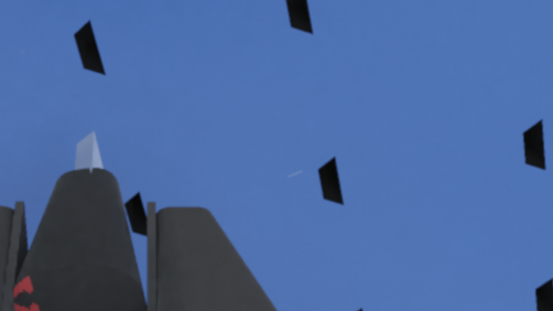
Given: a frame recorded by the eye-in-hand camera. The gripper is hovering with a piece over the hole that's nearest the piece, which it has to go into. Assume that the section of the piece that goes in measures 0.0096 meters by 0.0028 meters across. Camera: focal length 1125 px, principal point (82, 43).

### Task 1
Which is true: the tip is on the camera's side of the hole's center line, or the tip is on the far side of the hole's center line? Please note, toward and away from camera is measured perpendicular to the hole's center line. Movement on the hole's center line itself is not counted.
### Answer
Far side
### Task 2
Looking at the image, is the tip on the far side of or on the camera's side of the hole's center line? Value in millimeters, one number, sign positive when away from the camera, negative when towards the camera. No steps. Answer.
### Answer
+4.5
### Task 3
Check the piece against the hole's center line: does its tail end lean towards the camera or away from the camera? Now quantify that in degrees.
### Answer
0 degrees
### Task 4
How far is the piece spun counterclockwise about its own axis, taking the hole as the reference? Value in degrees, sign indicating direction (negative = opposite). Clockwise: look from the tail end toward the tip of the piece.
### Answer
-3
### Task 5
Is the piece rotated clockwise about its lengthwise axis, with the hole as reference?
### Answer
Yes
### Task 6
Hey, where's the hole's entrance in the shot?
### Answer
(88, 49)
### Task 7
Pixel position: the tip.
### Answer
(91, 158)
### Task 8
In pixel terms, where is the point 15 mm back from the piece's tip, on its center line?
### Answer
(87, 228)
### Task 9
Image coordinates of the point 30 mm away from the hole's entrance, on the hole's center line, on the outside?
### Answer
(79, 166)
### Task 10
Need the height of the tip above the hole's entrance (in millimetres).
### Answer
21.9
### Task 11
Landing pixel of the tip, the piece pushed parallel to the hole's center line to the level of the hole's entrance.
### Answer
(96, 75)
